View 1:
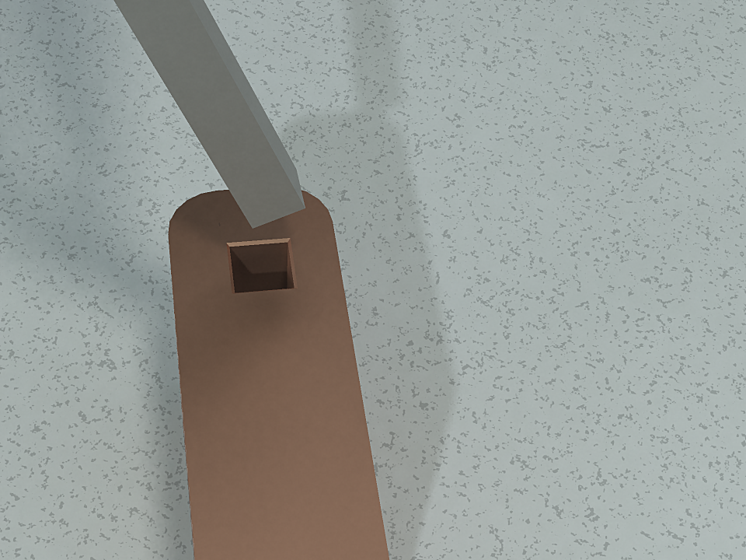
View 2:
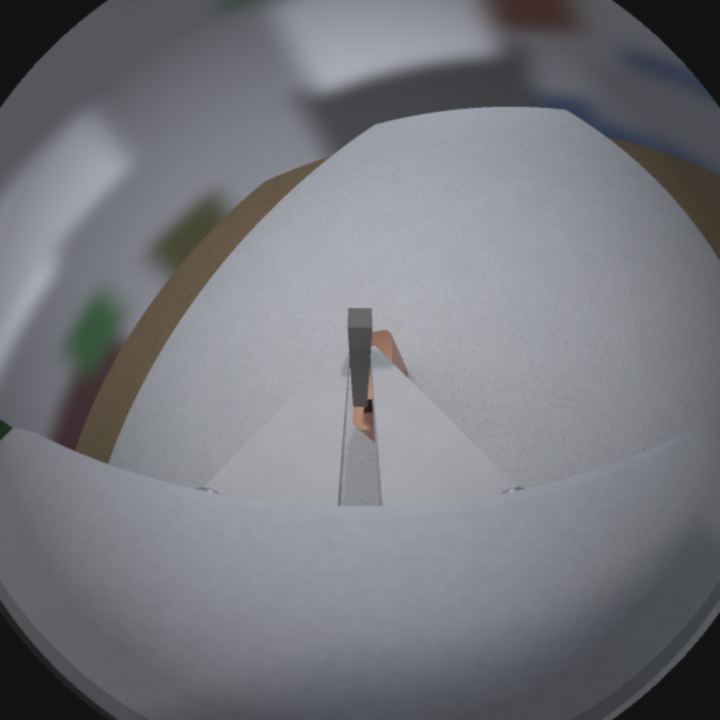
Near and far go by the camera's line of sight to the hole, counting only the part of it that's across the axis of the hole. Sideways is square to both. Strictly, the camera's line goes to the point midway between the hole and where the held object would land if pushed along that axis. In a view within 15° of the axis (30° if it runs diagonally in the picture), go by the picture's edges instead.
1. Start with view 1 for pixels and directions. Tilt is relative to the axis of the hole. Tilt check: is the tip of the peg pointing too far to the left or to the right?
right
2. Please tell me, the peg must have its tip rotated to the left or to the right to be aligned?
To the left.
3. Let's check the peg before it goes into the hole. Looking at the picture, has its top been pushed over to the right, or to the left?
Left
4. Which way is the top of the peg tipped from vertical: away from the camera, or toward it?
away
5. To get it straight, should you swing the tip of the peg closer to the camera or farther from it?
farther
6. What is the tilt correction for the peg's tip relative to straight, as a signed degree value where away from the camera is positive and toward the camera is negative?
+1.5°
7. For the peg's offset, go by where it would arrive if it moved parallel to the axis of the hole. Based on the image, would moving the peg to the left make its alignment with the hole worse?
No
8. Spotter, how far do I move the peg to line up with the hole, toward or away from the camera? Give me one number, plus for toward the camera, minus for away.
+2.0 mm
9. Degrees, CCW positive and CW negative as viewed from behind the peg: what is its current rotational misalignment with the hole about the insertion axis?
3.2°
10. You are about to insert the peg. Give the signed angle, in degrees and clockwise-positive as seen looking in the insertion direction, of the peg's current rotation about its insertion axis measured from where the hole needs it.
-3.2°
